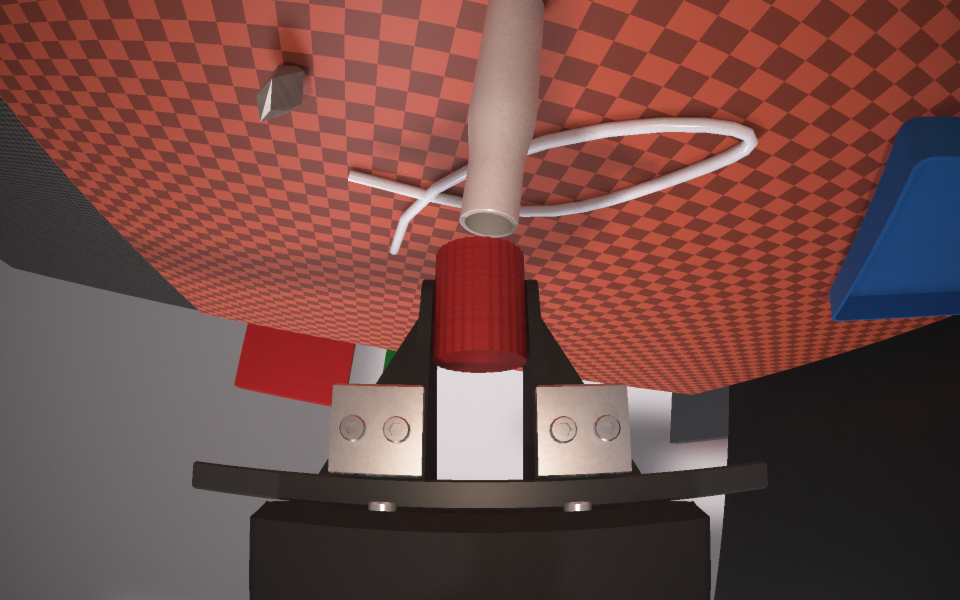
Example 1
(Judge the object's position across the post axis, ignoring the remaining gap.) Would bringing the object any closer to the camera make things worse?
No

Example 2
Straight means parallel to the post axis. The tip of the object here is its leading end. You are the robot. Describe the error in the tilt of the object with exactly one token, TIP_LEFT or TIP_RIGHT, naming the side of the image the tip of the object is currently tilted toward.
TIP_LEFT

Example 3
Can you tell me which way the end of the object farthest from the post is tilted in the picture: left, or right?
Right

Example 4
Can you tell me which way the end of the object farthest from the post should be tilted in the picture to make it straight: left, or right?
Left

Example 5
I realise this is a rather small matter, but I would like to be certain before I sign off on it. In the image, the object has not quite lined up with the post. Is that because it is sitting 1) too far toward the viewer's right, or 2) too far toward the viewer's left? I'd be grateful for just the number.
2

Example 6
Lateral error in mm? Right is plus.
-1.0 mm

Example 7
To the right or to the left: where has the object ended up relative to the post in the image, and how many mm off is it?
To the left, 1.0 mm

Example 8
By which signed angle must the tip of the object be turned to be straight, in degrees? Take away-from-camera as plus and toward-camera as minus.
-2.5°
